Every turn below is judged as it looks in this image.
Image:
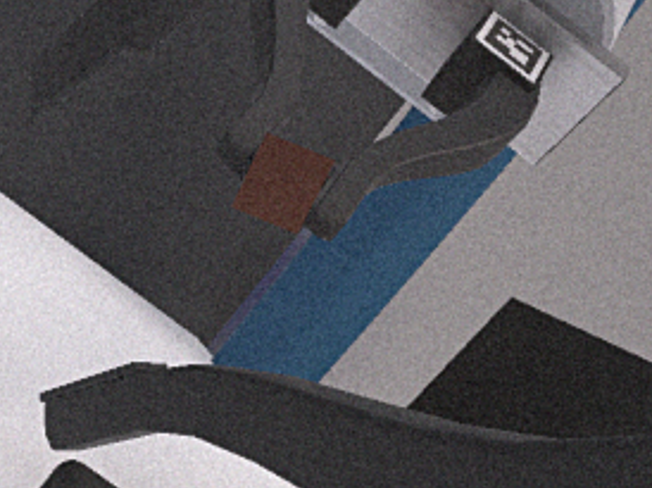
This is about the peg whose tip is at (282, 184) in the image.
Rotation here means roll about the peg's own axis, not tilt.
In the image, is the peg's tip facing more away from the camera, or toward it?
toward

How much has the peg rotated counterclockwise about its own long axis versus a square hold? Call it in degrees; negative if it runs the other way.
14
